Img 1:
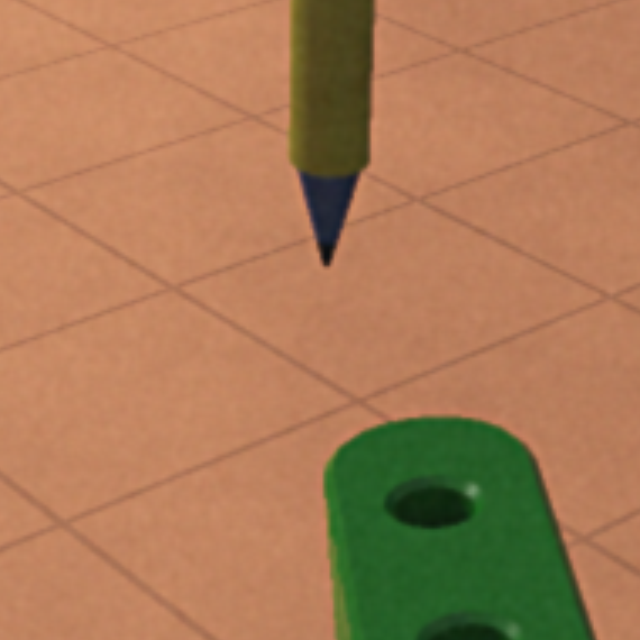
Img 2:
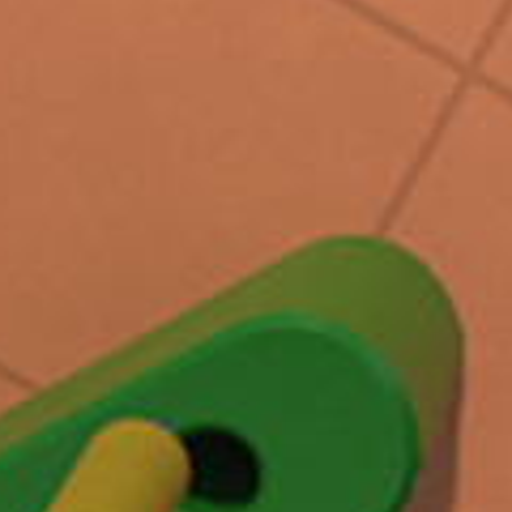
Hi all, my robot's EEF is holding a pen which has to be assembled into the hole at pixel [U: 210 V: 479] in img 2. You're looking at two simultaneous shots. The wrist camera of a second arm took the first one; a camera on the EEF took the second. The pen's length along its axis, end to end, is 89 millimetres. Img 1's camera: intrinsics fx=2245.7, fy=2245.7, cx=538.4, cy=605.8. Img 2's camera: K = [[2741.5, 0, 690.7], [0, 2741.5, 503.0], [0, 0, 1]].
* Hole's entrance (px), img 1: (434, 501)
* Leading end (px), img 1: (326, 265)
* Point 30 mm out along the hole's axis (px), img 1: (421, 244)
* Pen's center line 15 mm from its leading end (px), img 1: (330, 127)
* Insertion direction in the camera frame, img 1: [0.02, 0.82, 0.57]
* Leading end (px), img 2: (162, 423)
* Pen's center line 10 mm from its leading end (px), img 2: (140, 463)
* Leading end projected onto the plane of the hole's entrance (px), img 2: (217, 359)
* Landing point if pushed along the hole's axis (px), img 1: (343, 480)
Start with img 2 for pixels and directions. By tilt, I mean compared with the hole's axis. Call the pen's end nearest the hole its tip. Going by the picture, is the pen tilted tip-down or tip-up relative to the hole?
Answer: tip-up
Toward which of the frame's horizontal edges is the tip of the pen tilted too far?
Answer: Toward the top edge
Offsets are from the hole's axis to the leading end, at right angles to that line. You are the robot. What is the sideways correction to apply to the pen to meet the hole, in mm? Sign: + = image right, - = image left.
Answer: -1.1 mm
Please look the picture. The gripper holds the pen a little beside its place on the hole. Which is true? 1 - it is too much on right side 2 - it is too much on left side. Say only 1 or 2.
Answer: 1
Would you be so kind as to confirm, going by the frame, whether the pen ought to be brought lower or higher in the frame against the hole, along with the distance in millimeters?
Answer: Lower, 11.0 mm
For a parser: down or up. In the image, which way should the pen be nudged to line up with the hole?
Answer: down
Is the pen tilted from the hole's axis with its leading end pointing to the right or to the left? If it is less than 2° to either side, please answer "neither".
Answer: neither
